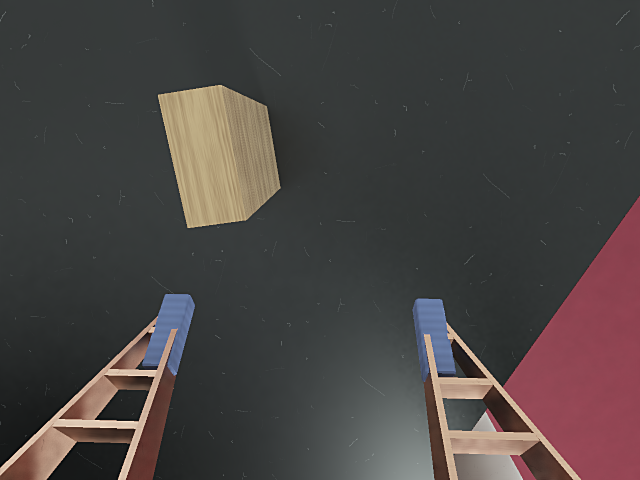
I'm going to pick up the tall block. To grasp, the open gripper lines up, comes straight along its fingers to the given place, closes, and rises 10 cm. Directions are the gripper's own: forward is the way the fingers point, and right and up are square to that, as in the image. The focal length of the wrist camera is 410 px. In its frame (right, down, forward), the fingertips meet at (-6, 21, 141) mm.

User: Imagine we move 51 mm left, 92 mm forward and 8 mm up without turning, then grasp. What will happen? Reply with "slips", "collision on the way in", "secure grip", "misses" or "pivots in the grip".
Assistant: secure grip

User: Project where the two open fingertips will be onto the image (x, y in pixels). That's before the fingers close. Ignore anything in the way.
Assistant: (130, 126) and (287, 127)
